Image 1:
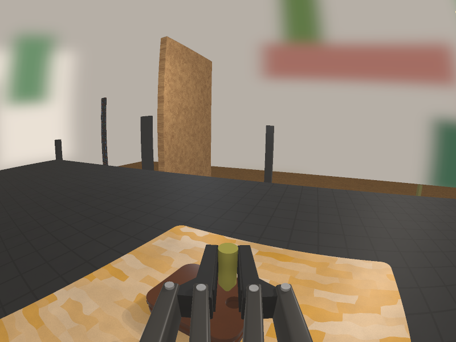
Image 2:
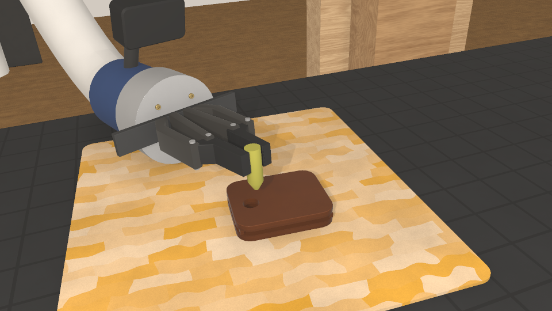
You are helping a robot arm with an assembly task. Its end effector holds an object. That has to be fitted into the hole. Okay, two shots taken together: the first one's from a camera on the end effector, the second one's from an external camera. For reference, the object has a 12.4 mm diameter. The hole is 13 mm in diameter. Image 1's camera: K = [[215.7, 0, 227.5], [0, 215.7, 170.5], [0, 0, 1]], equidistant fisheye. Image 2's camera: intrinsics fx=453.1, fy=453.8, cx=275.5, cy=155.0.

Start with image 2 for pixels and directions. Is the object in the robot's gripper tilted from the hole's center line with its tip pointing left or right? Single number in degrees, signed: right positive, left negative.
2
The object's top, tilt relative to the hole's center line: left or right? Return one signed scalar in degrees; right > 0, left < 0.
-2
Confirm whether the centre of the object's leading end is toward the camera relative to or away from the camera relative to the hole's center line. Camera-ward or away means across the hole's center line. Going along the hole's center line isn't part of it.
away
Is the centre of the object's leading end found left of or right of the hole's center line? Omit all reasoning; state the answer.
right
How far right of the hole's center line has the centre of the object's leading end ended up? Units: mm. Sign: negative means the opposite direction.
5
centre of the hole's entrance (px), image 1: (234, 302)
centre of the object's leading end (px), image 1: (227, 289)
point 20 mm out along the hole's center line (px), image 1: (235, 282)
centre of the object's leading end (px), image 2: (256, 188)
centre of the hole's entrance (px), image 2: (251, 203)
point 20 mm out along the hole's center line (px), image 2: (249, 181)
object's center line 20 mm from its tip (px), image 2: (254, 166)
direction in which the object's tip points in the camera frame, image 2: [0.07, 0.88, 0.48]
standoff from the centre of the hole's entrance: 12 mm
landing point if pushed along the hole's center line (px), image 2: (257, 201)
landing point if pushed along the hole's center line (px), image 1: (227, 300)
